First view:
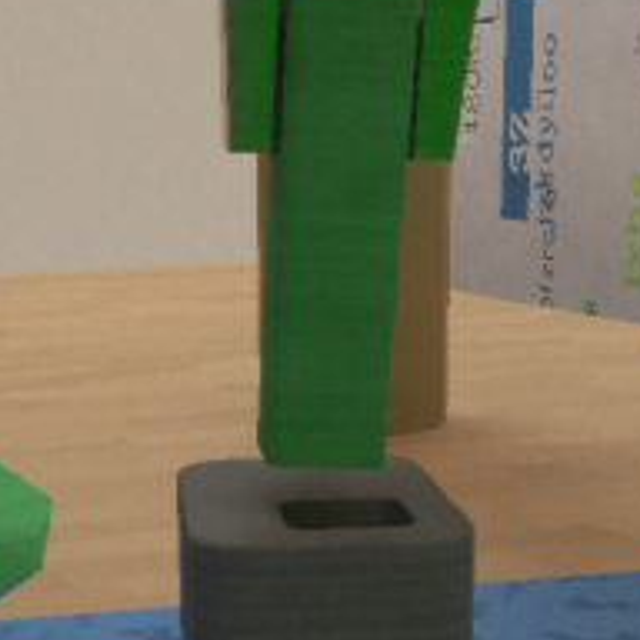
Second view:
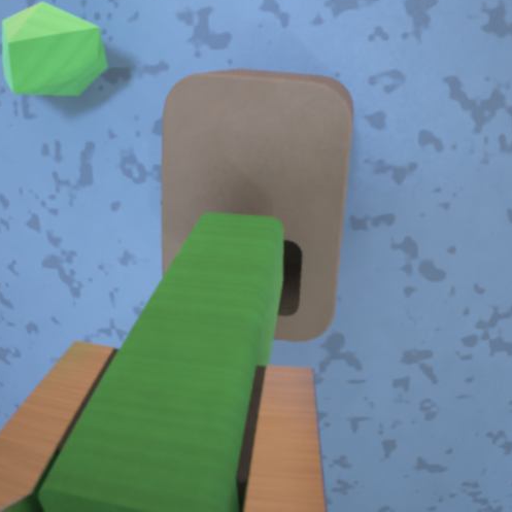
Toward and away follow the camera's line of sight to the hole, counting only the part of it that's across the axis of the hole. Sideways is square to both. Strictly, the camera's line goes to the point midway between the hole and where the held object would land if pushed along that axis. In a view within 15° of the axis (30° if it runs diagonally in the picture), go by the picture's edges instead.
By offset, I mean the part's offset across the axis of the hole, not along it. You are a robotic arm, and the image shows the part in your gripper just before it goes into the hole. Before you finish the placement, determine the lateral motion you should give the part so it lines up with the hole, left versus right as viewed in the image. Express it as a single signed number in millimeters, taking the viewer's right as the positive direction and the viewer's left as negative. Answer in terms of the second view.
+6 mm

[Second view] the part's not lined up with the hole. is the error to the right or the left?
to the left

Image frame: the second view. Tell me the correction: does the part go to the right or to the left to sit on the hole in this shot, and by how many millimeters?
To the right, 6 millimeters

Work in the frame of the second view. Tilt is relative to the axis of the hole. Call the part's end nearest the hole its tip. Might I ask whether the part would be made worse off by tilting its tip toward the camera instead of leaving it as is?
Yes

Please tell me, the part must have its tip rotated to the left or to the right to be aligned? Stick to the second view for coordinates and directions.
To the right.

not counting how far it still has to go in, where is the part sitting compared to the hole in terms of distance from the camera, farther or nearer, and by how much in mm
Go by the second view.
nearer, 7 mm

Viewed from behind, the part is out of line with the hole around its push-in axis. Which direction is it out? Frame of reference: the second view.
Counterclockwise

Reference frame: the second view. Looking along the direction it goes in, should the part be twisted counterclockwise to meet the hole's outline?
No.
